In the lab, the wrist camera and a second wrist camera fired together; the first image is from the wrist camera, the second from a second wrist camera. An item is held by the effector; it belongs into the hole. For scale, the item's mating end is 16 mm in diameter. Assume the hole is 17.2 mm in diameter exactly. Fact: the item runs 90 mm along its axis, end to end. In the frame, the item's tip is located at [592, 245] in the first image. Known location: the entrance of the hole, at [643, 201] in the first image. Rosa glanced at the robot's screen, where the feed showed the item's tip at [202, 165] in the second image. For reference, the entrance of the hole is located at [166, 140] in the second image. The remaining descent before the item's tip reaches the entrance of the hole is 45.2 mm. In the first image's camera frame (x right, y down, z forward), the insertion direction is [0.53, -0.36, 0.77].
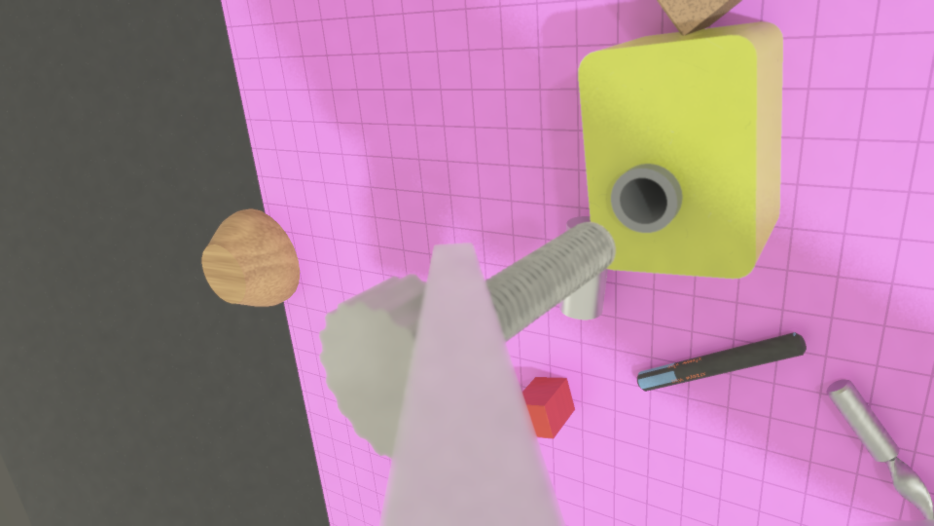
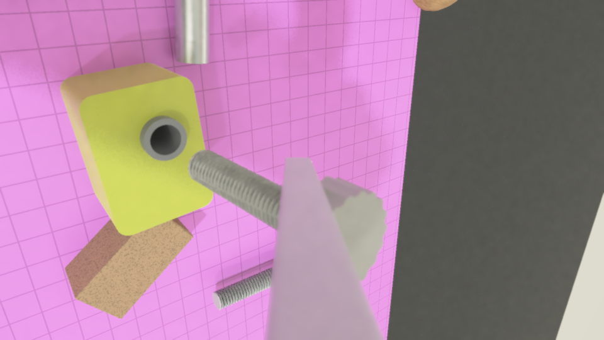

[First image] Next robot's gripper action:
Tilt the item's rear end 6.8° to the right, pivoting on its leading end. Shift the item 1 mm to the right and 1 mm toward the top of the picture. Then slide it straight in.
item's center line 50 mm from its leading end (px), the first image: [495, 310]
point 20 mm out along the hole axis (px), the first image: [624, 218]
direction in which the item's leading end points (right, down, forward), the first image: [0.62, -0.34, 0.70]
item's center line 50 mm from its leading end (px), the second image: [271, 203]
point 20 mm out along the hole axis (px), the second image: [180, 150]
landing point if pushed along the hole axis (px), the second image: [167, 138]
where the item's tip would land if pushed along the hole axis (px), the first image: [640, 202]

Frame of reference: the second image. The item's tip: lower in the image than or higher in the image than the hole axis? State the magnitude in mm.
higher, 1 mm
